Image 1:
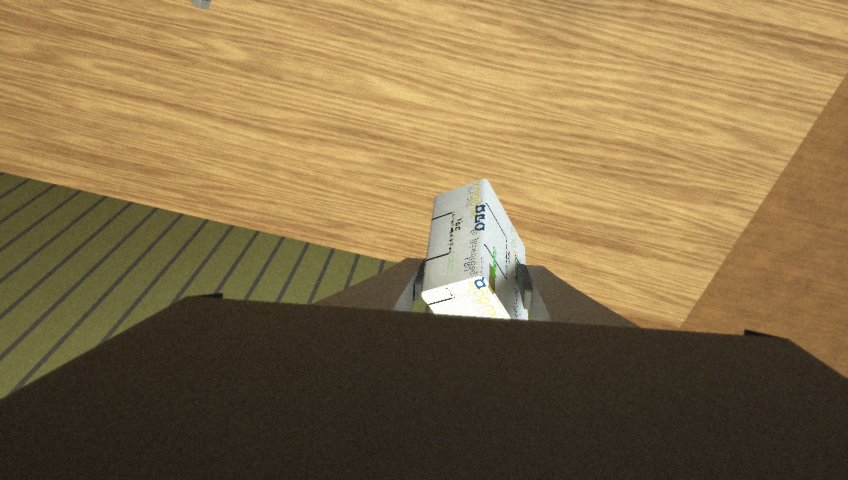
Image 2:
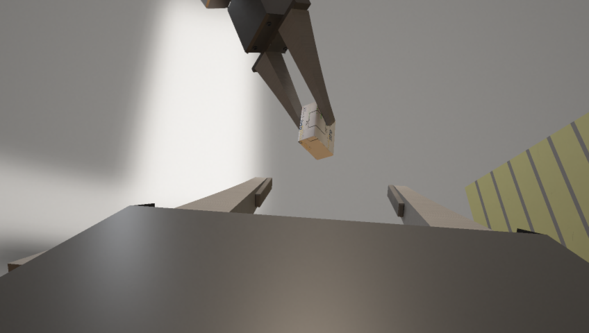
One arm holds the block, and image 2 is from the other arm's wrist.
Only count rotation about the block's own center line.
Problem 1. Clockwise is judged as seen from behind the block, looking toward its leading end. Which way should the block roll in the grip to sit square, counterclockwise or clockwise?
Clockwise
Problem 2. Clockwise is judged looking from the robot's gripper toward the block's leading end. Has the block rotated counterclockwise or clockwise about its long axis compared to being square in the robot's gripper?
Counterclockwise
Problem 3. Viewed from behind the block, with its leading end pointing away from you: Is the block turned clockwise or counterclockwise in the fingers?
Counterclockwise
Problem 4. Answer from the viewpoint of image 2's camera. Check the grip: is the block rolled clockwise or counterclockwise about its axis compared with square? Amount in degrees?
27 degrees clockwise
